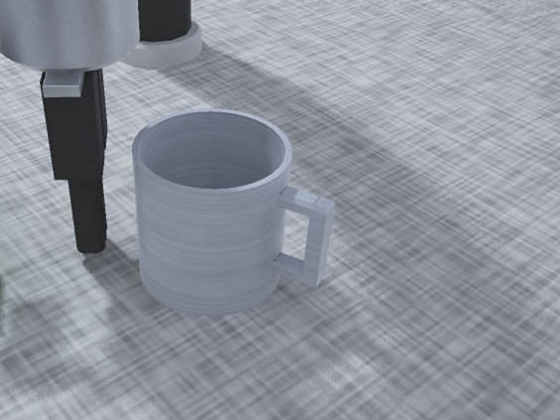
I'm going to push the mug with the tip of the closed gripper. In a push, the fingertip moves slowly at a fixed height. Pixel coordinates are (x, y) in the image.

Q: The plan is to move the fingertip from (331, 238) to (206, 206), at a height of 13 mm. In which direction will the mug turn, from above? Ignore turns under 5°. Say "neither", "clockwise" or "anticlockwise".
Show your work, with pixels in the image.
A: In the image, it goes mostly left.
The center of mass is at (219, 223). Projected to the push's height, it's at (219, 253).
The push's line passes above the center of mass.
Pushing left, above the center of mass, turns it counterclockwise.
Answer: anticlockwise
